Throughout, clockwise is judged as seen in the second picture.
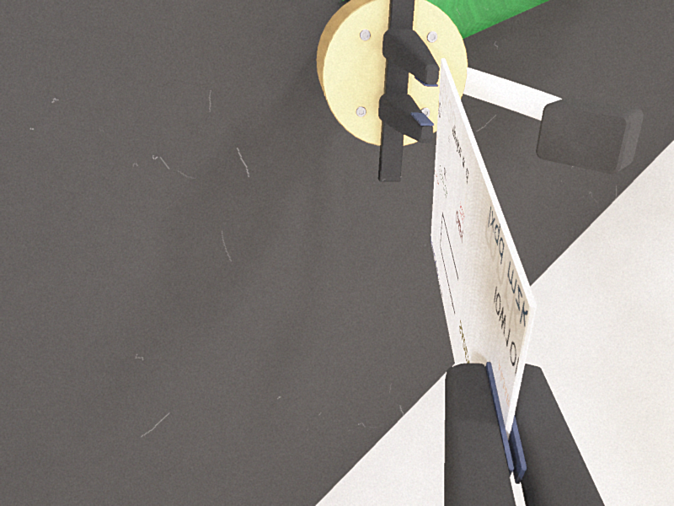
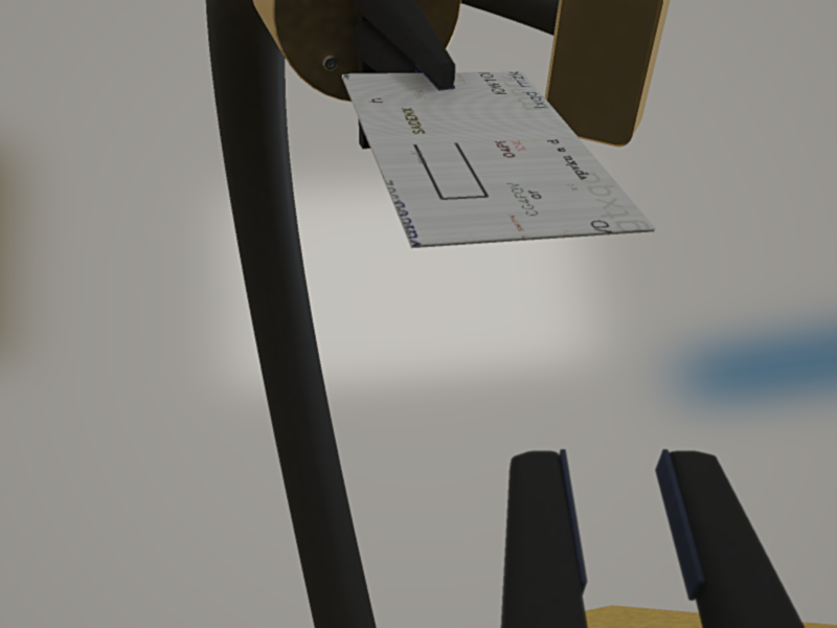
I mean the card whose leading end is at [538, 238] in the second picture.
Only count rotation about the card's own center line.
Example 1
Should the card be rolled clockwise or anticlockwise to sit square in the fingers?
anticlockwise
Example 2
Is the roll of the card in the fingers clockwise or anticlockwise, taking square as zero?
clockwise
